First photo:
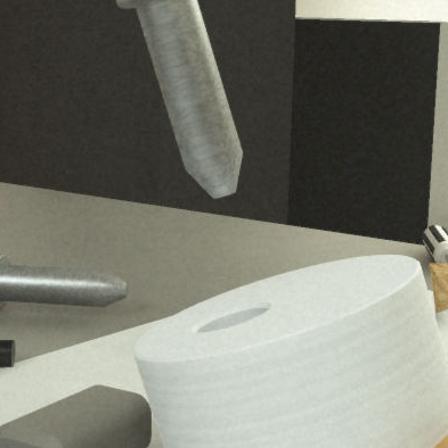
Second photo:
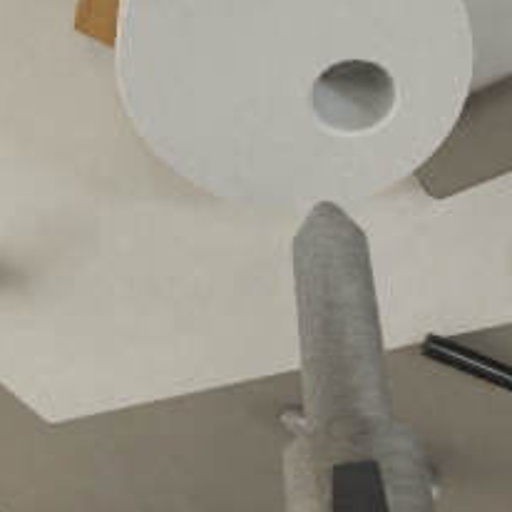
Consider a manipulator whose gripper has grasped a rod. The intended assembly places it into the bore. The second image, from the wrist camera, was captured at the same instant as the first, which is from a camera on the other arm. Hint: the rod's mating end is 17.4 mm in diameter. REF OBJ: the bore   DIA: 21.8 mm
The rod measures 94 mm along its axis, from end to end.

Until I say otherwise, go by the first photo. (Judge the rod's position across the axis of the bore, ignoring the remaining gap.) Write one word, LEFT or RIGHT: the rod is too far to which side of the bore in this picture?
RIGHT
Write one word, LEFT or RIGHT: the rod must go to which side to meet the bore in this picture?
LEFT
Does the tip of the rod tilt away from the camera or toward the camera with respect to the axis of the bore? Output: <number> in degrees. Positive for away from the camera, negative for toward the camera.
-1
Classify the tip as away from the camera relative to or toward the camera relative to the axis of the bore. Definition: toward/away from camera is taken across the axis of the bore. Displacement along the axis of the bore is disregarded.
away
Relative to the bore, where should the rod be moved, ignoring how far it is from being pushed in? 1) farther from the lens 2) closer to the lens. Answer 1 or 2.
2
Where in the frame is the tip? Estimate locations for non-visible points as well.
(224, 195)
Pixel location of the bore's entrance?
(231, 317)
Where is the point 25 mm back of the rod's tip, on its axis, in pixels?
(199, 113)
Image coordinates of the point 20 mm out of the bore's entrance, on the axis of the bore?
(211, 251)
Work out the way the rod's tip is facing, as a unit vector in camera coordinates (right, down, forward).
[0.28, 0.95, 0.11]
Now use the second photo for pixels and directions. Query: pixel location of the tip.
(325, 211)
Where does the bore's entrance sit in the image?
(354, 100)
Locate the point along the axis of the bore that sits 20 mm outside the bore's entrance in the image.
(364, 155)
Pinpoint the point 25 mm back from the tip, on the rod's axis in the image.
(336, 298)
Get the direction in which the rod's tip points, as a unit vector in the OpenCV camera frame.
[-0.14, -0.86, 0.49]
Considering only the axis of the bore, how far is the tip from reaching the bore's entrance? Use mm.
34 mm
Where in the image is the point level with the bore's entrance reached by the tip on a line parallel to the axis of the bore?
(312, 114)
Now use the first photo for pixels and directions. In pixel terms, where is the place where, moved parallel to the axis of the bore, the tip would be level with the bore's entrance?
(257, 303)
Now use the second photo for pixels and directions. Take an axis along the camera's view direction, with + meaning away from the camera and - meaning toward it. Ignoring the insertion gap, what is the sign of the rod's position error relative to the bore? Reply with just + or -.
+
